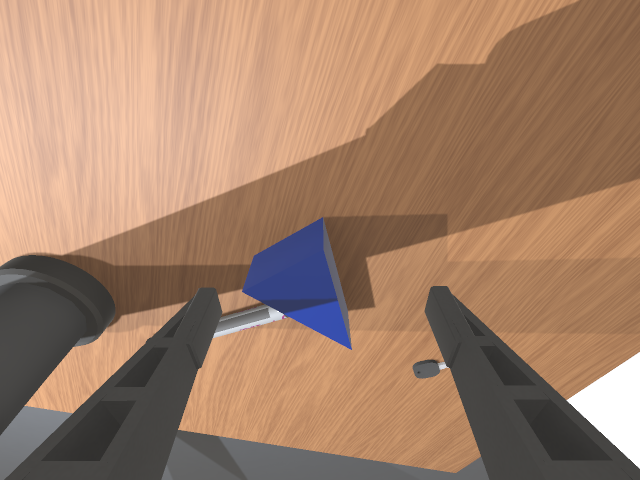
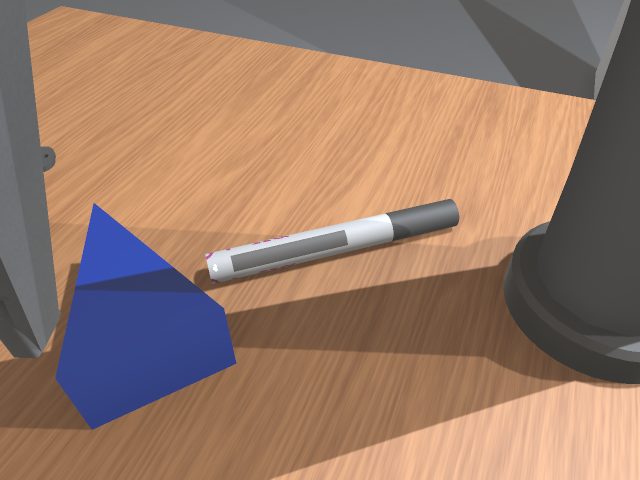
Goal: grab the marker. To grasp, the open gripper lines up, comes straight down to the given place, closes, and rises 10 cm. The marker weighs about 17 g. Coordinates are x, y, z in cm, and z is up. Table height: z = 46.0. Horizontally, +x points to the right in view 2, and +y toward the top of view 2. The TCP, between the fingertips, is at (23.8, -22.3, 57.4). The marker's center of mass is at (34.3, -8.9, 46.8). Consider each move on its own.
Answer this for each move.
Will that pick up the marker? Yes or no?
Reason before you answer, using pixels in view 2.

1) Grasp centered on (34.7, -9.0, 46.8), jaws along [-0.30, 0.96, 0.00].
Open fingertips: (326, 201) and (367, 286)
Their height above the table: 0.8 cm
Way in: clear.
The fingers overlap it by 0.8 cm from their tips.
Width at the pads: 1.5 cm
Once gripped, the pads press on it about 5° from head-on.
Weight: about 17 g
Center of mass: (337, 239), 0.4 cm horizontally from the middle of where it's gripped
The pads can hold that.
Answer: Yes

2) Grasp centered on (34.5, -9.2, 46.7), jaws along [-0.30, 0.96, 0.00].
Open fingertips: (322, 205) and (362, 290)
Their height above the table: 0.7 cm
Way in: clear.
The fingers overlap it by 0.9 cm from their tips.
Width at the pads: 1.5 cm
Once gripped, the pads press on it head-on.
Weight: about 17 g
Center of mass: (337, 239), 0.1 cm horizontally from the middle of where it's gripped
The pads can hold that.
Answer: Yes

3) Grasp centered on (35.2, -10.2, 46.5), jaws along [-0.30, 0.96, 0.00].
Open fingertips: (335, 219) and (379, 308)
Their height above the table: 0.5 cm
Way in: clear.
The fingers overlap it by 1.1 cm from their tips.
Width at the pads: 1.6 cm
Once gripped, the pads press on it about 5° from head-on.
Weight: about 17 g
Center of mass: (337, 239), 0.5 cm horizontally from the middle of where it's gripped
The pads can hold that.
Answer: Yes

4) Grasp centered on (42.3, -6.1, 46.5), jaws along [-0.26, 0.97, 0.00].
Open fingertips: (447, 175) and (501, 248)
Their height above the table: 0.5 cm
Way in: clear.
Between the pads: nothing. They close 1.0 cm to the side of it.
Answer: No

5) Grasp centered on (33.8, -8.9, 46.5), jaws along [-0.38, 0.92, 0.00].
Open fingertips: (305, 206) and (354, 287)
Their height above the table: 0.5 cm
Way in: clear.
The fingers overlap it by 1.1 cm from their tips.
Width at the pads: 1.6 cm
Once gripped, the pads press on it head-on.
Weight: about 17 g
Center of mass: (337, 239), 0.5 cm horizontally from the middle of where it's gripped
The pads can hold that.
Answer: Yes
